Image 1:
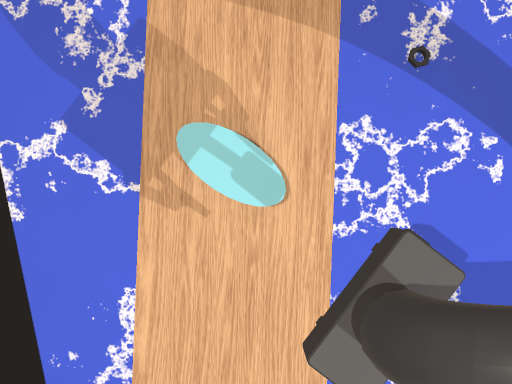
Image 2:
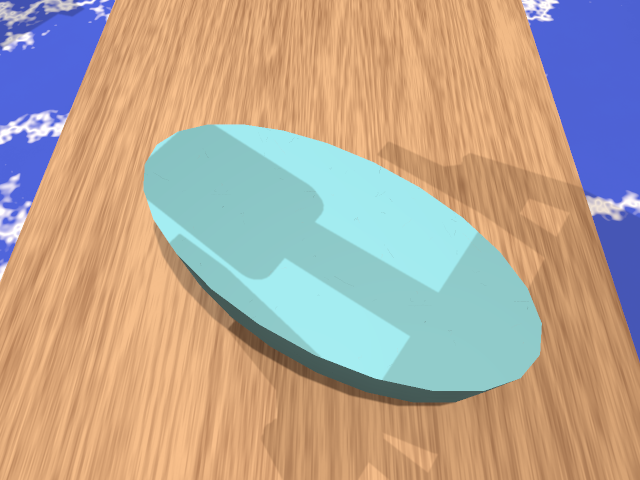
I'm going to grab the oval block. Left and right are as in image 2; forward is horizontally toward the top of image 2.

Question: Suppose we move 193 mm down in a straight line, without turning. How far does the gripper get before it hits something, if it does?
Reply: All the way
